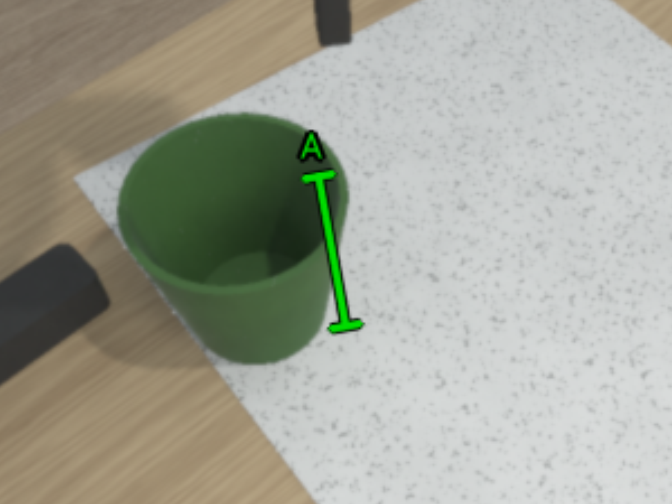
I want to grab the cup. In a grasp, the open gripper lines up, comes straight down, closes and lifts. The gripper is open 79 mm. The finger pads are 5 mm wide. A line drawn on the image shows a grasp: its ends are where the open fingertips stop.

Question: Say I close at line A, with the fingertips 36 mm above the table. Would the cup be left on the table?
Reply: Yes.
